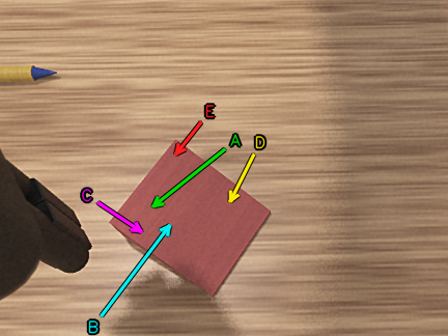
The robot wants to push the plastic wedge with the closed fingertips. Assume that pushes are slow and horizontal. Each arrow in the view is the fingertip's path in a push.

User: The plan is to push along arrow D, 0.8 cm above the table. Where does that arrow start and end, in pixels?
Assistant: From [253, 155] to [230, 200]

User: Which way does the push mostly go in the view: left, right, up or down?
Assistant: down

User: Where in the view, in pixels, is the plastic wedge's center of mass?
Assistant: [183, 211]

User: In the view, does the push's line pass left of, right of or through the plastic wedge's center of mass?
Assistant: Right of it

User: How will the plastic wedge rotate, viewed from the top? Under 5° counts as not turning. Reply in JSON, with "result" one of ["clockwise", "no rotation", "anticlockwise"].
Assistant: {"result": "clockwise"}
